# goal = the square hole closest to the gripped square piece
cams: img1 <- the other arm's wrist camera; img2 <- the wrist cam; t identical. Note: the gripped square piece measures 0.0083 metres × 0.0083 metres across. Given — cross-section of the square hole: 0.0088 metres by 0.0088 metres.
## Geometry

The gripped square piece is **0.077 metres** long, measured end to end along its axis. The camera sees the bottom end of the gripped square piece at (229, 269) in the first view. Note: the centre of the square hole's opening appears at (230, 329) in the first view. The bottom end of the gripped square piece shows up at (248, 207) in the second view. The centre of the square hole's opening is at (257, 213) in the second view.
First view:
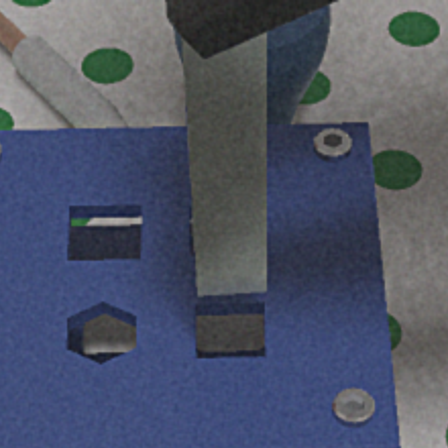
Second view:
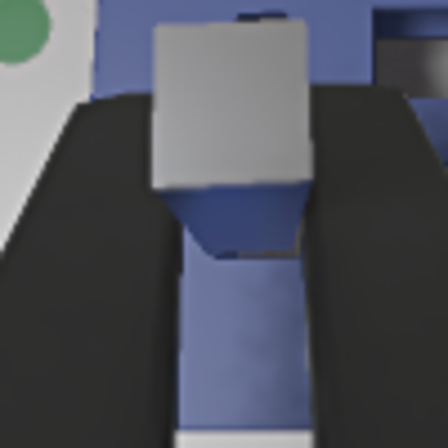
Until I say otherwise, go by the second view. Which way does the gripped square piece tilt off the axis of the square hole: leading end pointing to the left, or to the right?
left
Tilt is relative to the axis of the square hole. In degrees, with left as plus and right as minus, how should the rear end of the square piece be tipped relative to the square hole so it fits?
+5°
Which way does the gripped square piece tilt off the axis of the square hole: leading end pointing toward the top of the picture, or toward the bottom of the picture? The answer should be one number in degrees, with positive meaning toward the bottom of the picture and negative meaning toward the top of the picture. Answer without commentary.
0
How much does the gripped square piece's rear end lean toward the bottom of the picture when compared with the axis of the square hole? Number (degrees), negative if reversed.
0
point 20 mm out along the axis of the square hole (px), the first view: (227, 219)
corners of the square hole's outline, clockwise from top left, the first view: (195, 303), (263, 302), (265, 356), (196, 357)
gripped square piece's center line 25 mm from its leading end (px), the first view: (224, 98)
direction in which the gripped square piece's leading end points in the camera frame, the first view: [0.01, 0.58, 0.82]
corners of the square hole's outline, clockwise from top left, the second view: (217, 169), (300, 168), (298, 258), (214, 258)
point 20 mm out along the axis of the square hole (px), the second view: (238, 199)
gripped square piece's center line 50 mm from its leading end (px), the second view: (239, 153)
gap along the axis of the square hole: 11.3 mm
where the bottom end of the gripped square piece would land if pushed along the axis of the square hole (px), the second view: (259, 214)
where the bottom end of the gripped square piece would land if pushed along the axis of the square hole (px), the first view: (230, 328)
